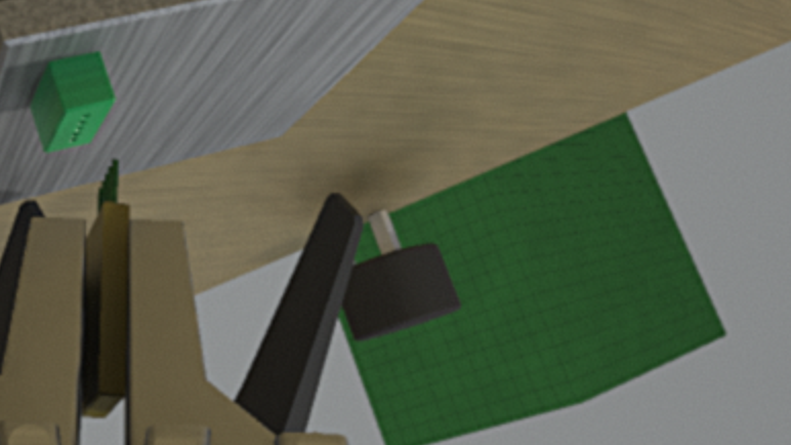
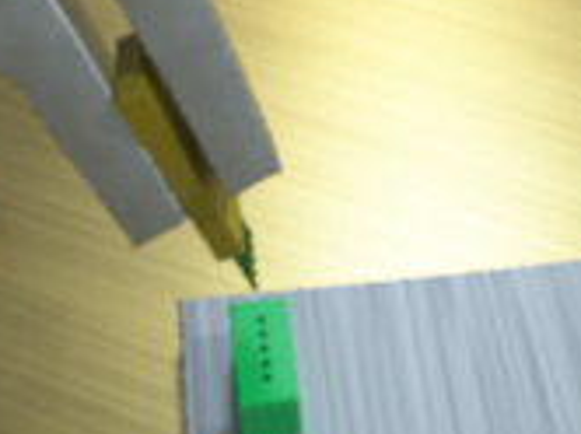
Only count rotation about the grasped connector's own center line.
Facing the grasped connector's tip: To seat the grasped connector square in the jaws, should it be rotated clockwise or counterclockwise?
clockwise
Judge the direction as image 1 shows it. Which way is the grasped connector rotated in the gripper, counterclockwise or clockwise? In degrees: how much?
clockwise, 10.3°
